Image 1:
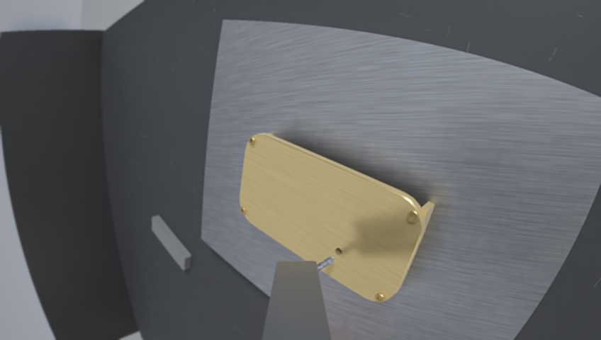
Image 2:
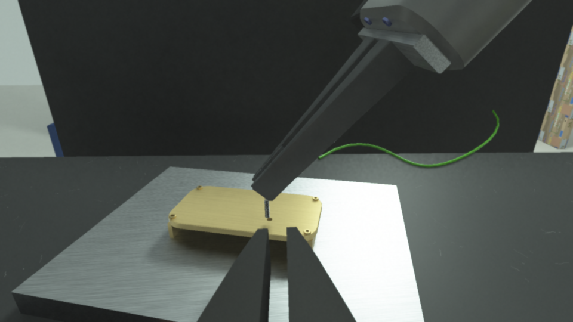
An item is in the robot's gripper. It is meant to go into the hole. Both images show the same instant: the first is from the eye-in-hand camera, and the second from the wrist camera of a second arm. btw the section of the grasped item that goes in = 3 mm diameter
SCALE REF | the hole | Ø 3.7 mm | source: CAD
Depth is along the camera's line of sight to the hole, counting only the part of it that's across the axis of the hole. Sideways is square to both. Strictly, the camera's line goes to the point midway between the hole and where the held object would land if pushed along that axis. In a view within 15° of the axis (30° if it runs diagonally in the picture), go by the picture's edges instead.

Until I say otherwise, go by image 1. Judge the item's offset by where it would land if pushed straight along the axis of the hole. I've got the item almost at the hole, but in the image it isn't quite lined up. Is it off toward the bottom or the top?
bottom
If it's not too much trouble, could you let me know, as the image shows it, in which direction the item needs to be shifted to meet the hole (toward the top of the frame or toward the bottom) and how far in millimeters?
Toward the top of the frame, 1 mm
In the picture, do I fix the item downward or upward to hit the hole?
Fix it upward in the picture.
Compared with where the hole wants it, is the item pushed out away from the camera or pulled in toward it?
Pushed out
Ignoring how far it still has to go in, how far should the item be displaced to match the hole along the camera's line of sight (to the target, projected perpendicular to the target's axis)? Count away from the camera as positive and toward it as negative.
-3 mm
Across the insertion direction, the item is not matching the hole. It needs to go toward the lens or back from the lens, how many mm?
Toward the lens, 3 mm.
